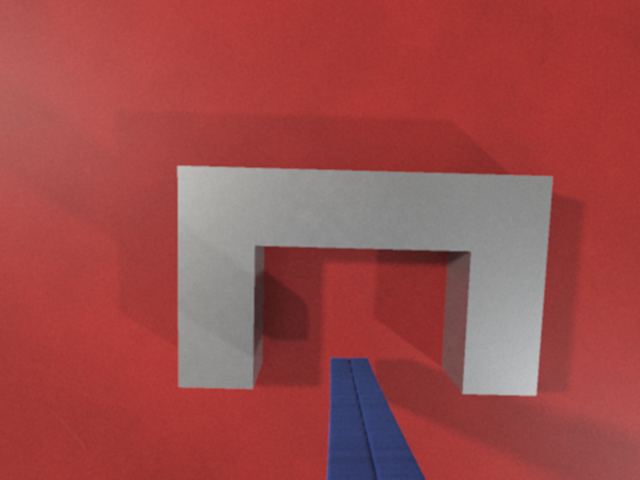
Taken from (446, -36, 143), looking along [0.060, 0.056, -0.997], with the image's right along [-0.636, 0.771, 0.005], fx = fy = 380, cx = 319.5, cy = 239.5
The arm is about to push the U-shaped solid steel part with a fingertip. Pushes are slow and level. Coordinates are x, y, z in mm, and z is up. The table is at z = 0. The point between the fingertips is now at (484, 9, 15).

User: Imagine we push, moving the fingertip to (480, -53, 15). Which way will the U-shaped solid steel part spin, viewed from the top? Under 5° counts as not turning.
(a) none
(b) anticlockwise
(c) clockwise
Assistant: c

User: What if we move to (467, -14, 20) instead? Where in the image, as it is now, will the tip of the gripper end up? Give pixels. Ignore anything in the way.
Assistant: (328, 301)

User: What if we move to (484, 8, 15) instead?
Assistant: (344, 373)
